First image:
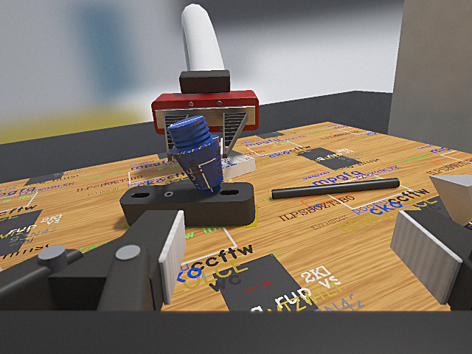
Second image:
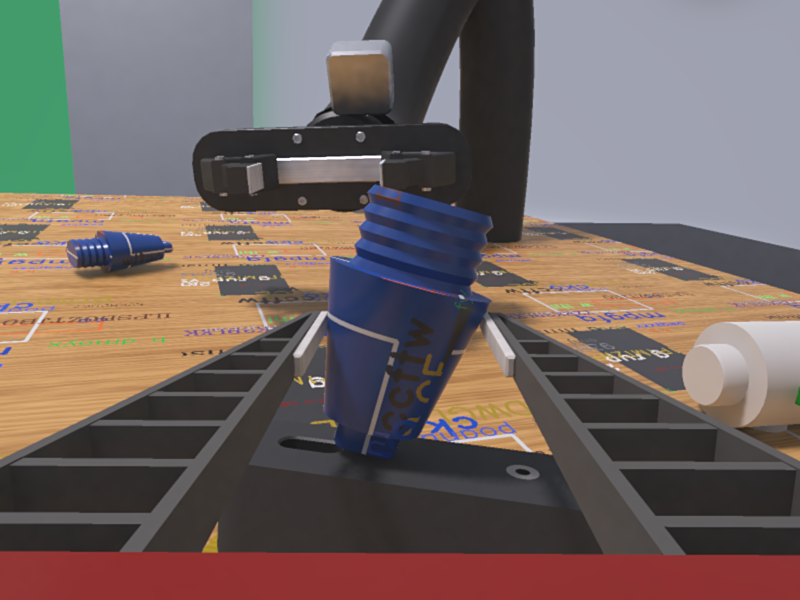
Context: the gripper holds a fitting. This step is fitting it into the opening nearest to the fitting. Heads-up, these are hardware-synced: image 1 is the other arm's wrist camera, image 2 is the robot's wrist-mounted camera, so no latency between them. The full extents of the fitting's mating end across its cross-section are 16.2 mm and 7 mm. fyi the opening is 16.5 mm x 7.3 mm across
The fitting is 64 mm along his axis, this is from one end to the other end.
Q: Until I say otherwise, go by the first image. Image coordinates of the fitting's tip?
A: x=212, y=189

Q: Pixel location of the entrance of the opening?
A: x=228, y=192

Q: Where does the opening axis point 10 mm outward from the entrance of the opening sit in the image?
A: x=227, y=182

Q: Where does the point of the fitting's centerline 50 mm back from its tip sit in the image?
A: x=191, y=138

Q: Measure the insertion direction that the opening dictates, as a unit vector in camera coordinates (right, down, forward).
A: [0.10, 0.87, 0.49]

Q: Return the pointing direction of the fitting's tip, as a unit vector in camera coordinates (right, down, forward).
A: [0.29, 0.83, 0.48]

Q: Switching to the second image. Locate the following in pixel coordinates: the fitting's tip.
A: x=364, y=448

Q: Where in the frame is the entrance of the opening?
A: x=311, y=444

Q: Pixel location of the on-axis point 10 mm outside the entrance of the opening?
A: x=313, y=407

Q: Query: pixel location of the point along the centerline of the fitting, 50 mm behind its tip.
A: x=417, y=258

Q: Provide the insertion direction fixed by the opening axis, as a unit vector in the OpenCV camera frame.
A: [-0.08, 0.99, 0.15]

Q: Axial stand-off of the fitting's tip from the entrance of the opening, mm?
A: 1.6 mm

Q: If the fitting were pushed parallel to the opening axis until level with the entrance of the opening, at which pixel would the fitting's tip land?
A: x=363, y=454

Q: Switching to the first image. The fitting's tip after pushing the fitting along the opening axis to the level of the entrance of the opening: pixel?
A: x=213, y=191

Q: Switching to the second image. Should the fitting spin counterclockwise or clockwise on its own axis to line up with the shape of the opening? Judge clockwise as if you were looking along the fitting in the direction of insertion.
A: clockwise

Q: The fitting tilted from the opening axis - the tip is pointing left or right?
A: left

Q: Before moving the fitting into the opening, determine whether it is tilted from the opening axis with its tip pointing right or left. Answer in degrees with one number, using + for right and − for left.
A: -11

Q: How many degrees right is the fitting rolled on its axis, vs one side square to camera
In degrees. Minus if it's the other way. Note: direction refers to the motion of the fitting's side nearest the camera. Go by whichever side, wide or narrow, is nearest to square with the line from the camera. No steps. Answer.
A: 3

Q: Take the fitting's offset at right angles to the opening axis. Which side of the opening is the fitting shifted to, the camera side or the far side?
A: The camera side, 5.3 mm.

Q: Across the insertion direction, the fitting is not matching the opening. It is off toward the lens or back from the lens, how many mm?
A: Toward the lens, 5.3 mm.

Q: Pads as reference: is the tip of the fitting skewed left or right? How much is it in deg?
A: left, 15 deg

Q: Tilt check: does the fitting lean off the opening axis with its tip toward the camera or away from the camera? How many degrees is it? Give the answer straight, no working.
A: away, 1 deg
